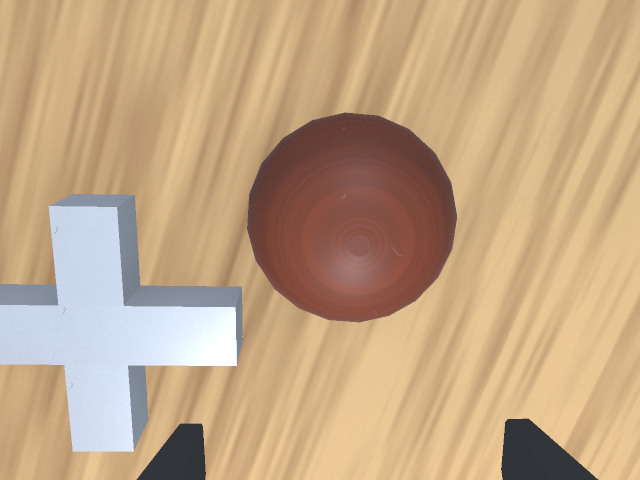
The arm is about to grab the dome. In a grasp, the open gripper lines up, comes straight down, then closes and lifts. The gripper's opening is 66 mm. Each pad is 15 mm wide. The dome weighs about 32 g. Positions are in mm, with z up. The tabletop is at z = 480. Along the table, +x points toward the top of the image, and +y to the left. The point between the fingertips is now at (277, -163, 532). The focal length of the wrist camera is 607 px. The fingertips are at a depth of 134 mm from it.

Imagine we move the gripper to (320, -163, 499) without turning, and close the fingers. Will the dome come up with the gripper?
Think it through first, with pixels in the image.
Open fingertips: (214, 224) and (474, 223)
Their height above the table: 19 mm
Way in: clear.
The fingers overlap it by 10 mm from their tips.
They meet a corner or a slope.
That's too steep for friction to hold.
Answer: No
